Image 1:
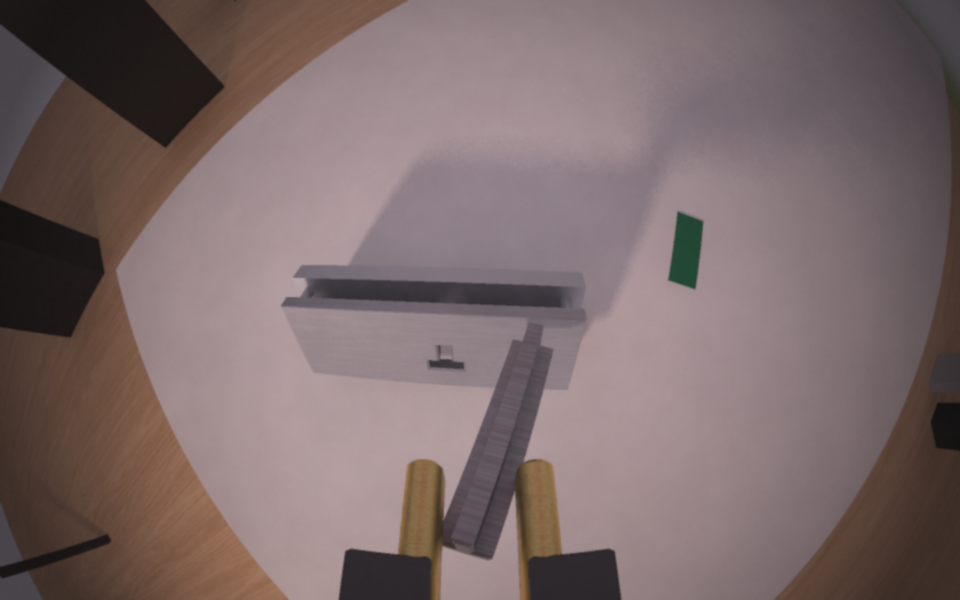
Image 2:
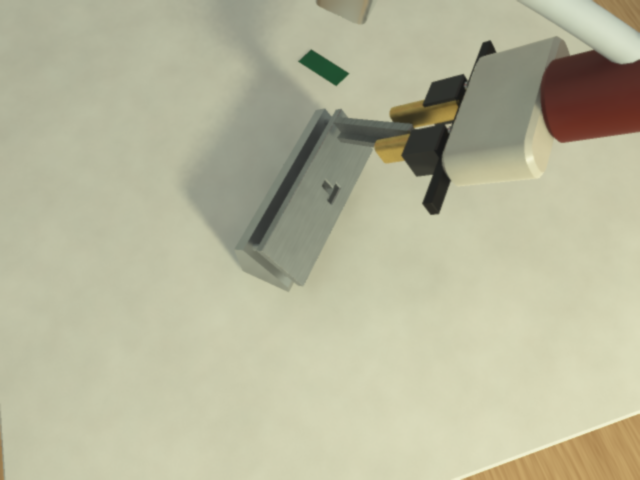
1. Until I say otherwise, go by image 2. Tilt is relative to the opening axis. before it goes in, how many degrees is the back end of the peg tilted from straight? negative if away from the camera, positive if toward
+9.5°
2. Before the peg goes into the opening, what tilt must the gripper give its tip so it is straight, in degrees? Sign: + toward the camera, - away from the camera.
+9.5°
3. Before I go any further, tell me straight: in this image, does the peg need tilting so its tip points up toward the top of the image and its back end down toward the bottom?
No
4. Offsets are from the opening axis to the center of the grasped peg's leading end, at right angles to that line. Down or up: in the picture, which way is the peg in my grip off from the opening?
up
